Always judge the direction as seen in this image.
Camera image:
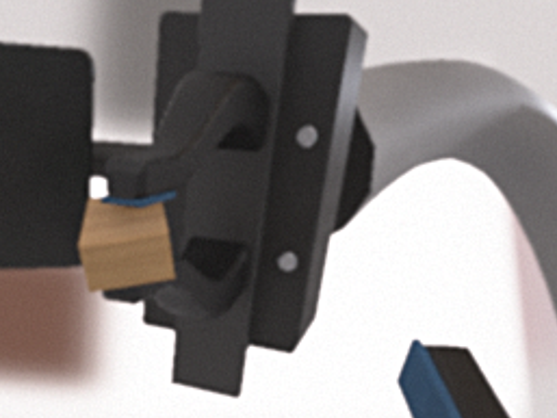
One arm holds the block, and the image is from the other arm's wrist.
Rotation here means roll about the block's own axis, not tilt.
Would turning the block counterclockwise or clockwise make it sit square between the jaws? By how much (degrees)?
13 degrees clockwise
